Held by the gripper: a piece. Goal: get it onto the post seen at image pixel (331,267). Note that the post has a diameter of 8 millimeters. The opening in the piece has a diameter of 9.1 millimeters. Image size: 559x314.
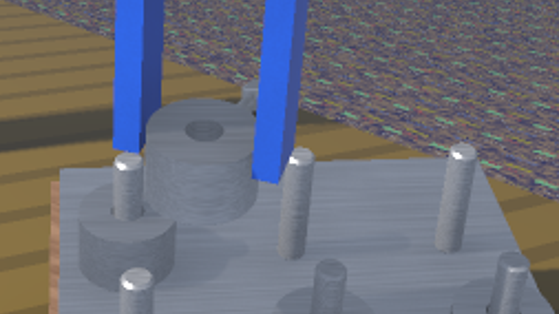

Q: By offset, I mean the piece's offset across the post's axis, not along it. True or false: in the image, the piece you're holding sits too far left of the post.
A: True

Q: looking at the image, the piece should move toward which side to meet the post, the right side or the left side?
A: the right side

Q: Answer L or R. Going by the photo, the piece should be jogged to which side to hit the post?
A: R
